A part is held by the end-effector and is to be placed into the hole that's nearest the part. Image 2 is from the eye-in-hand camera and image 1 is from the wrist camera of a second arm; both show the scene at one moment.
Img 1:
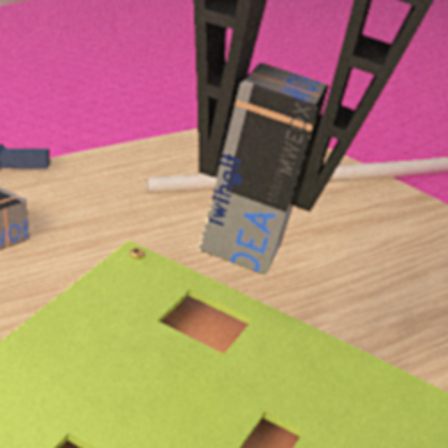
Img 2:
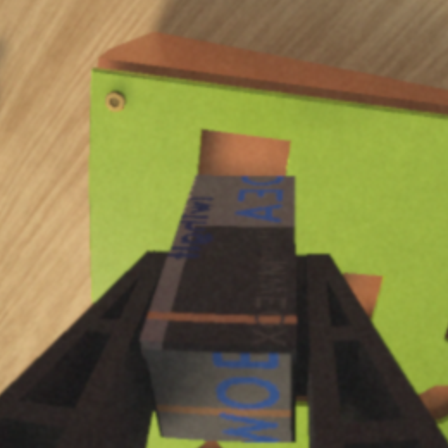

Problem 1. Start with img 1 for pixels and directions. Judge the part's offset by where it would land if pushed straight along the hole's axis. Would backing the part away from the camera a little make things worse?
Yes
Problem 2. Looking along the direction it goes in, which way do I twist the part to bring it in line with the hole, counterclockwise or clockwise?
Twist it 8° clockwise.
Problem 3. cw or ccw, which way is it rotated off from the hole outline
ccw
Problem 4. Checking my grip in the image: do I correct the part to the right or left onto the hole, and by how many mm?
Left, 2.9 mm
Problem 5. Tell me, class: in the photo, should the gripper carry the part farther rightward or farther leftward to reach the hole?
It should carry it farther leftward.
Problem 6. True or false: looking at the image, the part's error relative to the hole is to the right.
True
